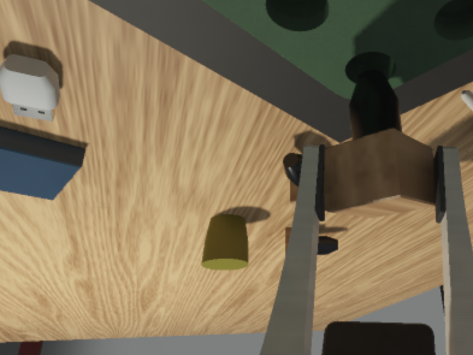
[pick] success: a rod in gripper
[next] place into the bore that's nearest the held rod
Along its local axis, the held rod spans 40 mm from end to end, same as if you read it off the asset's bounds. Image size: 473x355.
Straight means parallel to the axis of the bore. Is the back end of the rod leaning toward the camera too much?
No

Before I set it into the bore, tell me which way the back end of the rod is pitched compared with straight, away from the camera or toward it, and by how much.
Away from the camera by 12°
